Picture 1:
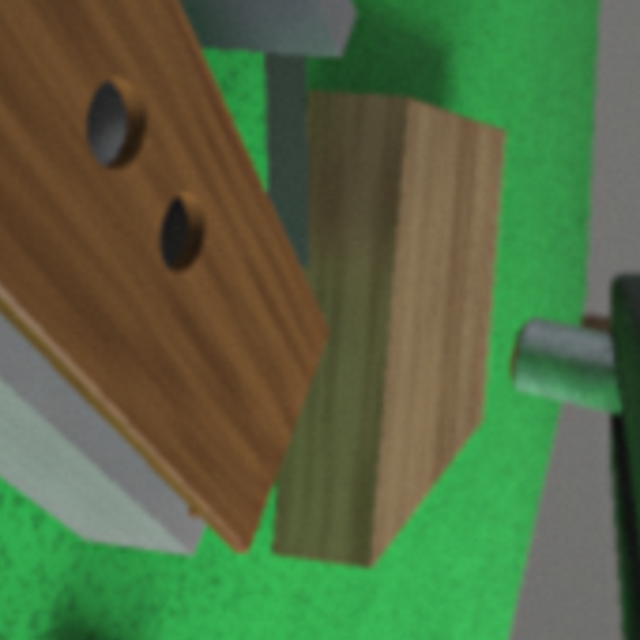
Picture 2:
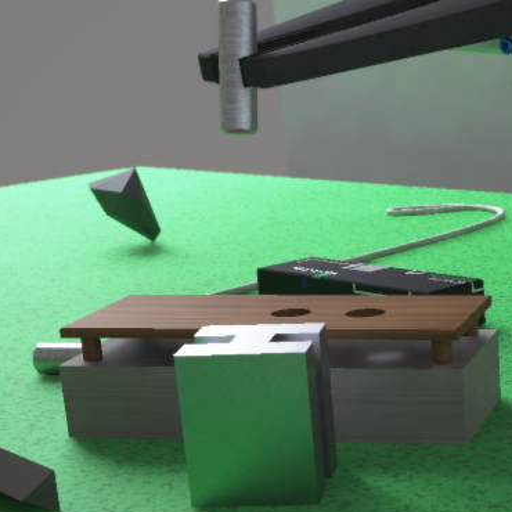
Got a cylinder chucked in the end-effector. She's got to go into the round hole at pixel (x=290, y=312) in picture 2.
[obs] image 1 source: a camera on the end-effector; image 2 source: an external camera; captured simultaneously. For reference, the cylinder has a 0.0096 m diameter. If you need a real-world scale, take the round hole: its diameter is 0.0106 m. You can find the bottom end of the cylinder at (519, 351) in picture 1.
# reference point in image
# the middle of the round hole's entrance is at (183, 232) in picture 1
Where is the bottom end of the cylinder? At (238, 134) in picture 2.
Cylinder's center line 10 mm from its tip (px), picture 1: (593, 368)
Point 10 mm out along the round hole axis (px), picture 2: (287, 274)
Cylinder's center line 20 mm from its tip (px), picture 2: (238, 53)
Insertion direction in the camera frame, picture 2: [0.04, 0.94, 0.35]
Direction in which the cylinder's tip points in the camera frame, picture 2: [-0.03, 0.98, 0.20]
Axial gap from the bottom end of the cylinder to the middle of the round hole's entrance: 45.3 mm
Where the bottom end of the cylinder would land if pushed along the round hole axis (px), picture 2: (255, 308)
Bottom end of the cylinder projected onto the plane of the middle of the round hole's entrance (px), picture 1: (197, 317)
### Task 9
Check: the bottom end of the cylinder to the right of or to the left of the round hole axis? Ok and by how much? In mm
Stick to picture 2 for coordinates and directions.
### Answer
9.0 mm left
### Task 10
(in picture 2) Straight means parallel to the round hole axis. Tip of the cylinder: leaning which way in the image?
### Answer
Left
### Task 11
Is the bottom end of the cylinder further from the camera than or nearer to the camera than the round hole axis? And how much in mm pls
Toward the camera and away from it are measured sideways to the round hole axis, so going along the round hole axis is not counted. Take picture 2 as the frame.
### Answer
9.4 mm further
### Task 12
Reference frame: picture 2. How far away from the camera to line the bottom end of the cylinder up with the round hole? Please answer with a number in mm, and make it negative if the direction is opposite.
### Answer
-9.4
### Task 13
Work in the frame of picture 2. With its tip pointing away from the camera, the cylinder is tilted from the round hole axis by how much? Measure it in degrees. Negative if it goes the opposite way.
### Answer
-7.9
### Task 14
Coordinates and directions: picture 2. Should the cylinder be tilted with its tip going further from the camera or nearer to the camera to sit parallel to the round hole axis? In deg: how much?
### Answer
7.9° further
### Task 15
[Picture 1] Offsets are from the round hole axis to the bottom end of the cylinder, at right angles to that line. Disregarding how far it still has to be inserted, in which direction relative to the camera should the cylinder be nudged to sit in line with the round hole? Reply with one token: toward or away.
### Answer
toward
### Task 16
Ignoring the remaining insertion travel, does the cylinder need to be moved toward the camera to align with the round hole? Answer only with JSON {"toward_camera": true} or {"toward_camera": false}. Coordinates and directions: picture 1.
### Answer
{"toward_camera": true}
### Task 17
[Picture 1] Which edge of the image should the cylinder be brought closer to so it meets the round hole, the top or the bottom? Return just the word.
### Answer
top
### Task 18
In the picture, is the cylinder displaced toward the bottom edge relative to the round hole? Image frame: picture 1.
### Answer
Yes
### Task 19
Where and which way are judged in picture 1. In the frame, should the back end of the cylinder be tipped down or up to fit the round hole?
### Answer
up
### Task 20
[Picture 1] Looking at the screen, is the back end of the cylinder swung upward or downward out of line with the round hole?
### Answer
downward
